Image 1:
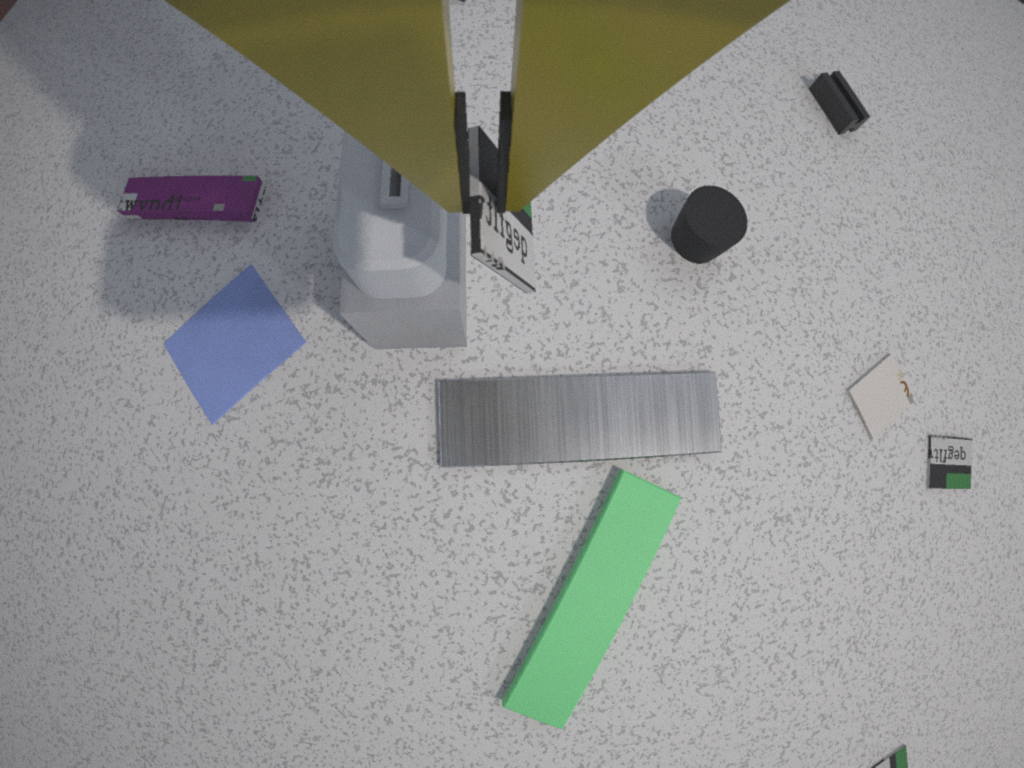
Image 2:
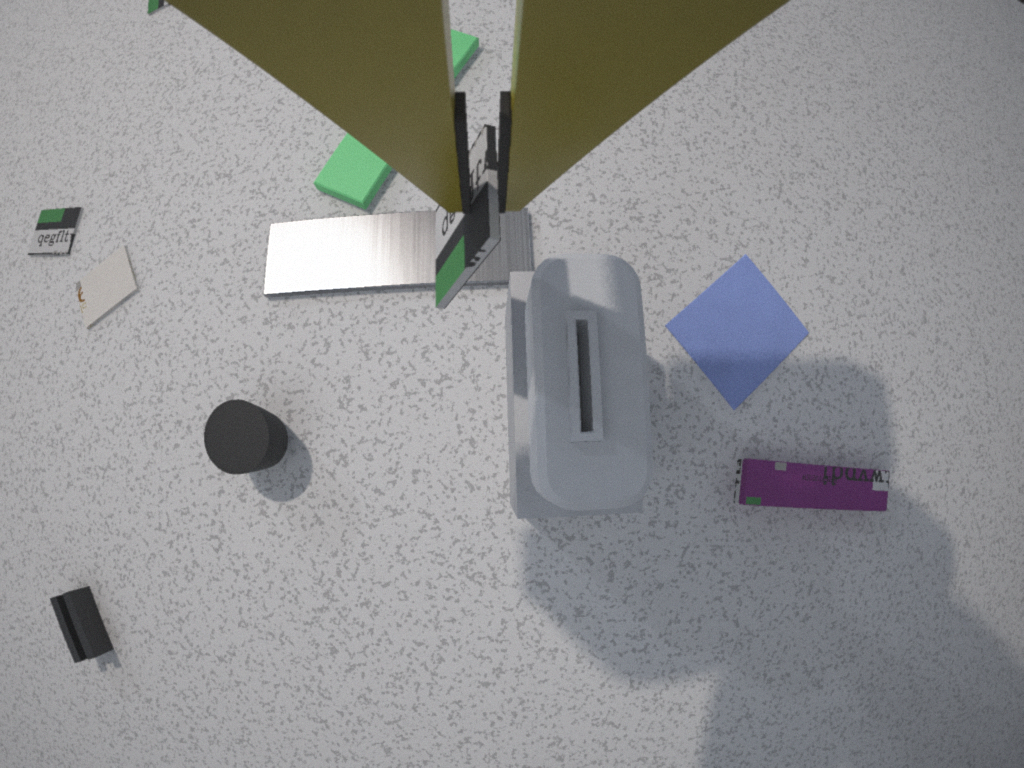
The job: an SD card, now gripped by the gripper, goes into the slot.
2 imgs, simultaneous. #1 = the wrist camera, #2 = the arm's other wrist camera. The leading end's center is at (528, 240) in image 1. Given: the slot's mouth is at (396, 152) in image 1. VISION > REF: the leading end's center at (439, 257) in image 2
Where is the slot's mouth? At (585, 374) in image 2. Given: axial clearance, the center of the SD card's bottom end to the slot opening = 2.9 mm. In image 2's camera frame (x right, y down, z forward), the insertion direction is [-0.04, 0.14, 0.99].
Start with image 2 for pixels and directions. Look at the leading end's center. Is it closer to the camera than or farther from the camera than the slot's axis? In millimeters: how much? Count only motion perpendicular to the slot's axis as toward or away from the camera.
farther, 20.1 mm

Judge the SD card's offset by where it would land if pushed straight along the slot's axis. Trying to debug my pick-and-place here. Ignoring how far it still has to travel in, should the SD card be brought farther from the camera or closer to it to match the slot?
Closer

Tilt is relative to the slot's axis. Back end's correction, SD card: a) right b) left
b

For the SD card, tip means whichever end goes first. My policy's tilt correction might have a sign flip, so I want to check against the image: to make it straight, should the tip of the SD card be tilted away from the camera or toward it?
The tip should be tilted away from the camera.

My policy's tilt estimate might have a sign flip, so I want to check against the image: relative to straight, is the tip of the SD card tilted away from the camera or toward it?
The tip is tilted toward the camera.

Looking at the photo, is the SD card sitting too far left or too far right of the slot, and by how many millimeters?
Too far left, 34.9 mm
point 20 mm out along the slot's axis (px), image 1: (383, 104)
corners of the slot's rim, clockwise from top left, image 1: (394, 113), (405, 112), (399, 195), (388, 196)
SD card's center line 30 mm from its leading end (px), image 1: (478, 191)
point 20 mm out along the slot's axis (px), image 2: (604, 356)
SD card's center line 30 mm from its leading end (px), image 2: (488, 183)
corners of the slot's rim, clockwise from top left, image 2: (576, 319), (587, 319), (593, 431), (581, 431)
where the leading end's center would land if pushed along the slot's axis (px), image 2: (440, 262)
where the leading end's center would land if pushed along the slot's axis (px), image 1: (527, 245)
